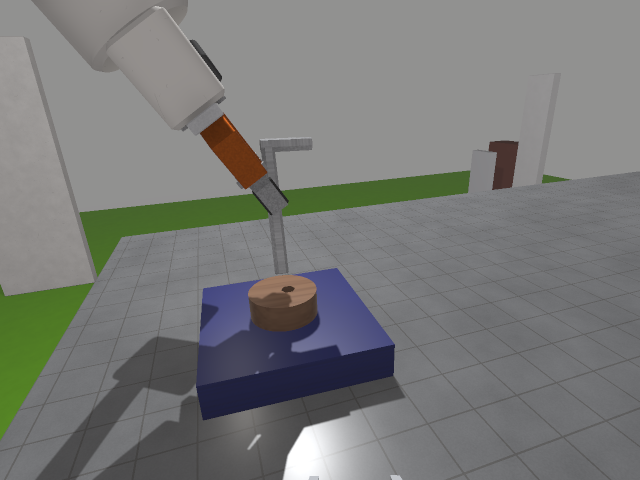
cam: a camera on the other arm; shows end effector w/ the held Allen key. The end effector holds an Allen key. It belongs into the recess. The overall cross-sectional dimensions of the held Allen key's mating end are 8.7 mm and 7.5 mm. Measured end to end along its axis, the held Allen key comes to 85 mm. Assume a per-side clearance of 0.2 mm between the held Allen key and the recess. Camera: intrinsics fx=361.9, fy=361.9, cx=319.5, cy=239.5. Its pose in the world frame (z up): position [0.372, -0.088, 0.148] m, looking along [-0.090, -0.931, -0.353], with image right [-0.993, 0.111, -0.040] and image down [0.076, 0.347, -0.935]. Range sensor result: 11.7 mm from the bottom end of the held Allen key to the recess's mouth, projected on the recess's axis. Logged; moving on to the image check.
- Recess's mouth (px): (288, 289)
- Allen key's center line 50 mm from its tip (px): (272, 194)
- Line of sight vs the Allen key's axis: 86°
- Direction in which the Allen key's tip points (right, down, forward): [0.12, 0.99, -0.01]
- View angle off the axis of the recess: 62°
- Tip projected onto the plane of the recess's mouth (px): (283, 290)
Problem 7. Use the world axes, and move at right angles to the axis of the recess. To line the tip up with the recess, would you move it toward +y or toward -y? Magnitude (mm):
-y, 0.7 mm
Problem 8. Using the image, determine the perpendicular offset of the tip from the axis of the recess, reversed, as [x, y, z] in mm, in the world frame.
[-3.0, -0.7, 0.0]
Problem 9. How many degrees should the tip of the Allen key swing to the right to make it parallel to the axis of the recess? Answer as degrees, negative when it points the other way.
-2
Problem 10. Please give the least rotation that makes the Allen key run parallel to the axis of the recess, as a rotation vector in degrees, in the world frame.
[-22, -2, 0]
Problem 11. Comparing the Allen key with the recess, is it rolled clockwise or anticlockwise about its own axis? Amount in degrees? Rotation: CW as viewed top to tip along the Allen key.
Unclear from this view: probably between 6° clockwise and 28° anticlockwise. A closer look or another angle would help.
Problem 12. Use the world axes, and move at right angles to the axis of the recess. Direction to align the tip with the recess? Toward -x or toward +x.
-x
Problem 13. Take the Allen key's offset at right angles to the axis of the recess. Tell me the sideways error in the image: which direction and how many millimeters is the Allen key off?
Left, 3.0 mm
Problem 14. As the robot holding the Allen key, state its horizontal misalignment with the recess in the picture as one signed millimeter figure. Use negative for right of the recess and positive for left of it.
+3.0 mm
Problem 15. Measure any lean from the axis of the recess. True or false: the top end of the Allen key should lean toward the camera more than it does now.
True
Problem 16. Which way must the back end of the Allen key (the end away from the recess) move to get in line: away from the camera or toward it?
Toward it
